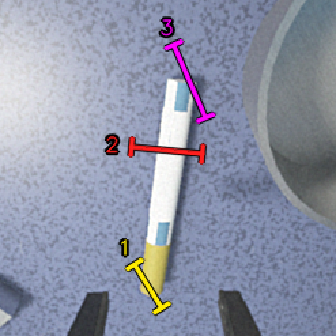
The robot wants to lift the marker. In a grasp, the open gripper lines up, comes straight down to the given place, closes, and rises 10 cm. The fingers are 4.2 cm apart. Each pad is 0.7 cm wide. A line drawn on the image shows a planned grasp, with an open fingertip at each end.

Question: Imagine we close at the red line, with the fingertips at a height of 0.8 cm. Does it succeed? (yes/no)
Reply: yes
